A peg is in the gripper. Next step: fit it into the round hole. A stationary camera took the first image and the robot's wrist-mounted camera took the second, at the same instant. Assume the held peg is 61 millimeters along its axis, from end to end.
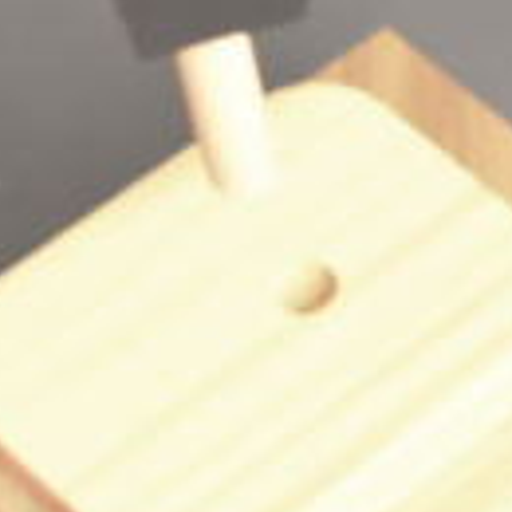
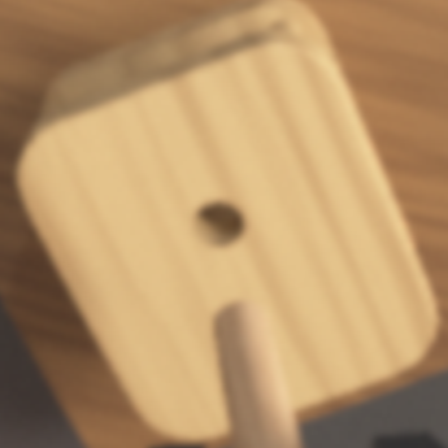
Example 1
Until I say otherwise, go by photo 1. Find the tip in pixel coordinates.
(242, 170)
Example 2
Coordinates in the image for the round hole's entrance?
(304, 287)
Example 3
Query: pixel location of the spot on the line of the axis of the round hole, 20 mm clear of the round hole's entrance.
(268, 154)
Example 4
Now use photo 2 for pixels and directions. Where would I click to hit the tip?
(240, 324)
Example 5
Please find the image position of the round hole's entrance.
(218, 224)
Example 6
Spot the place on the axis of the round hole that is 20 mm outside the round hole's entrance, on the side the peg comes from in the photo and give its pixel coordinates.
(218, 295)
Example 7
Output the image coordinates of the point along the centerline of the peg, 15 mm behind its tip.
(254, 391)
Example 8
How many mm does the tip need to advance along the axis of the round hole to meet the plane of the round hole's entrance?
21.8 mm
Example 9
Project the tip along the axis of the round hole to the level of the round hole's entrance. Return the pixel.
(237, 244)
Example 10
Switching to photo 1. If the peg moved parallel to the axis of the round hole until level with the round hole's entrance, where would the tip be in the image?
(282, 314)
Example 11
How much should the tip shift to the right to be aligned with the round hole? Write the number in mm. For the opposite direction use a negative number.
2.8
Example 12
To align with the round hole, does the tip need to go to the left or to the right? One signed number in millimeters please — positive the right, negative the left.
2.8
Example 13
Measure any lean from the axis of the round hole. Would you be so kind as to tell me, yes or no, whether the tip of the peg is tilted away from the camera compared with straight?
Yes
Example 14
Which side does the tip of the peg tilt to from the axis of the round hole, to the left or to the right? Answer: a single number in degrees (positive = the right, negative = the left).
-1
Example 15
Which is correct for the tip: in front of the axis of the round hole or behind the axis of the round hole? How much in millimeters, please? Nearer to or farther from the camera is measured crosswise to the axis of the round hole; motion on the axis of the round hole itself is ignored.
2.8 mm in front
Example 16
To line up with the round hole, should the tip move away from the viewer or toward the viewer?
away
